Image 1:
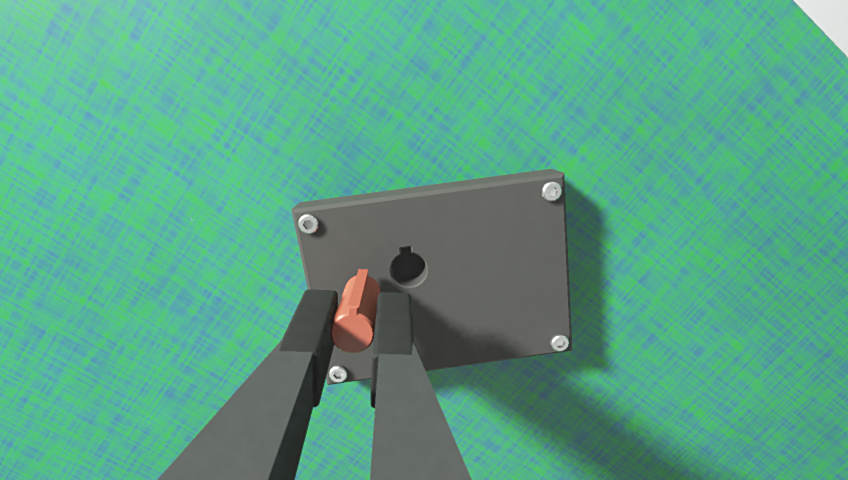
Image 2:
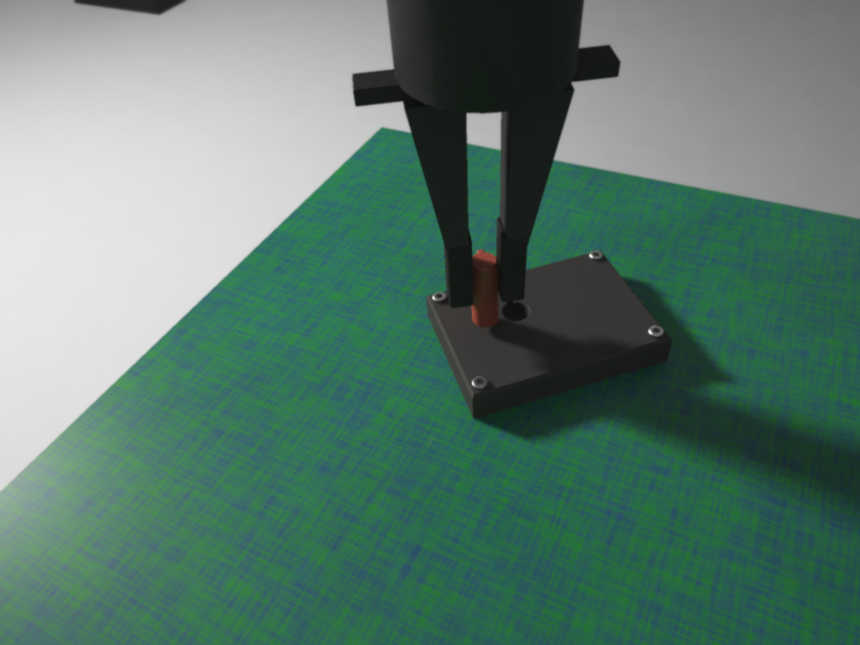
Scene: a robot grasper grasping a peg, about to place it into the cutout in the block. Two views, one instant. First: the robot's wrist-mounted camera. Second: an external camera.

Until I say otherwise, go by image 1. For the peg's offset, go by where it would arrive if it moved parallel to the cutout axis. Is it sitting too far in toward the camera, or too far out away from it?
Too far out away from it
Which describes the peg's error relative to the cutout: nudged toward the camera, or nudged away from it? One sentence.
It's nudged away from the camera.
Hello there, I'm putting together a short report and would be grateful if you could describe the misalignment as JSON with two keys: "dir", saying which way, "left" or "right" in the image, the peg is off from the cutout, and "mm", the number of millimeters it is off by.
{"dir": "left", "mm": 16}
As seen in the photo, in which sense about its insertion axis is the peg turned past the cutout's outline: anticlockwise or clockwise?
clockwise
